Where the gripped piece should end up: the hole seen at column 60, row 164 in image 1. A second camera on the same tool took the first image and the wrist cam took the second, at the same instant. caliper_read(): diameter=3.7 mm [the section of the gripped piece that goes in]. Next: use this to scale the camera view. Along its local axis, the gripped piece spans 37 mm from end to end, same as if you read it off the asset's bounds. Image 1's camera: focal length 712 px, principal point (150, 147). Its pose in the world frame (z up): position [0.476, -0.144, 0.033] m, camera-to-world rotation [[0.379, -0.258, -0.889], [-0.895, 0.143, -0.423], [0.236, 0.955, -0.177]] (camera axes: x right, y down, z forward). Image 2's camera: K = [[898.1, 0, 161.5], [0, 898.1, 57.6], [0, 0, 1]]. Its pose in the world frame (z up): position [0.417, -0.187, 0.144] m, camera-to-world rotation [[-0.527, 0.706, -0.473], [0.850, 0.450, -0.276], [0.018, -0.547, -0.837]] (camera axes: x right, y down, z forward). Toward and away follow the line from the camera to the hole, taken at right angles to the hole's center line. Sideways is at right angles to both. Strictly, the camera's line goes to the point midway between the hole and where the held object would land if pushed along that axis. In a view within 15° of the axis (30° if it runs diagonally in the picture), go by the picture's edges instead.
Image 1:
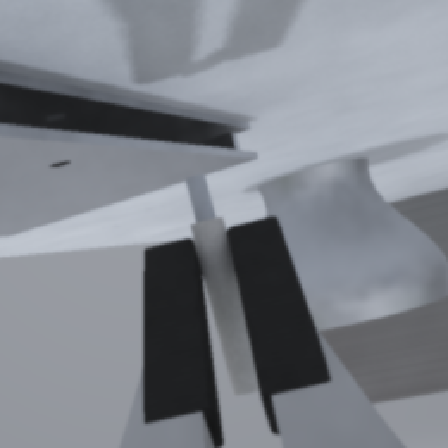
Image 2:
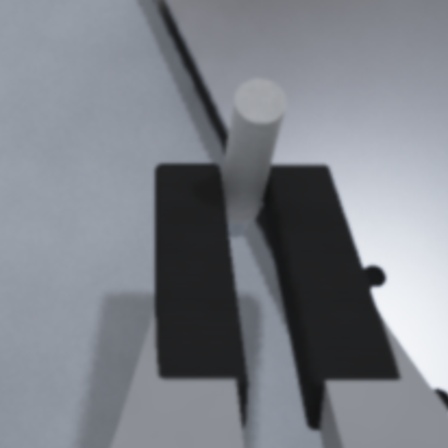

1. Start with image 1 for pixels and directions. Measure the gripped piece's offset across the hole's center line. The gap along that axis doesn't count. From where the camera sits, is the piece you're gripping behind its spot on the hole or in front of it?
Behind
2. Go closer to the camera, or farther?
Closer.
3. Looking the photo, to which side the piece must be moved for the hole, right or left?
Left
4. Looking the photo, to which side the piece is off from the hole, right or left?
Right
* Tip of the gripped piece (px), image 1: (194, 176)
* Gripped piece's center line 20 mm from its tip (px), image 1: (224, 288)
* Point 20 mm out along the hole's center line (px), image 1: (85, 276)
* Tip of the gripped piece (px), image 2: (234, 226)
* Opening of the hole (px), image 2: (374, 276)
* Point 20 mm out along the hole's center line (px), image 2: (406, 225)
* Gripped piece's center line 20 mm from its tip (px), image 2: (246, 167)
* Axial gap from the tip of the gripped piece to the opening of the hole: 7.6 mm
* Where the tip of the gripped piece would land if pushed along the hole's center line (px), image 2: (230, 245)
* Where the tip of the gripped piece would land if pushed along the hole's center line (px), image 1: (184, 136)
